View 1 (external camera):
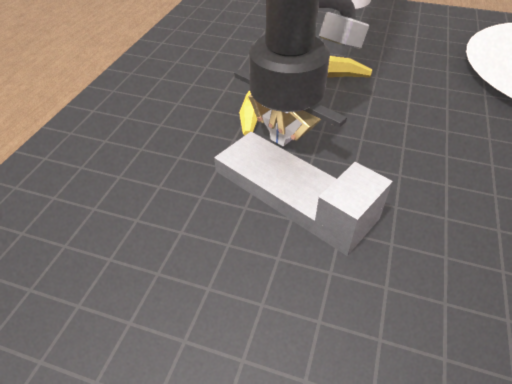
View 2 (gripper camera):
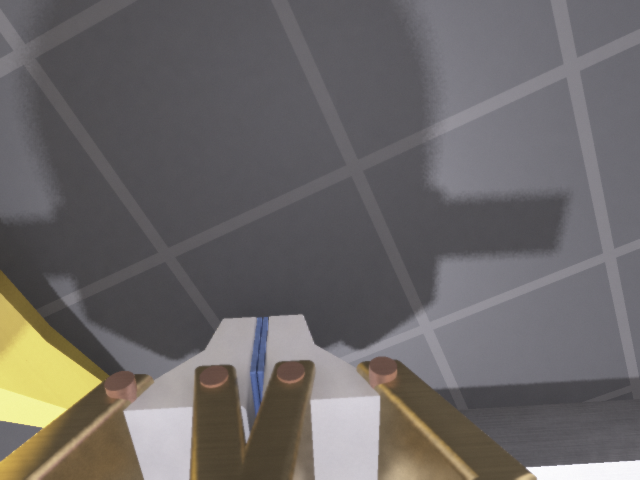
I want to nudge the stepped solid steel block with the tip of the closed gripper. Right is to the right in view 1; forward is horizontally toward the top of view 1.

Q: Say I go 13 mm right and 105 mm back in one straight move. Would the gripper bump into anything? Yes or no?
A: Yes
